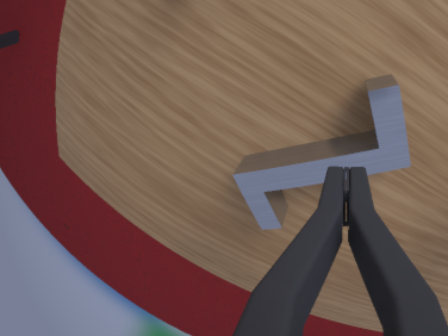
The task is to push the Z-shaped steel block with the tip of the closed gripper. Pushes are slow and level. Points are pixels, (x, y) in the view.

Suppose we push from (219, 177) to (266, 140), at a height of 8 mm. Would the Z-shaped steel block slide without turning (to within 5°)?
No
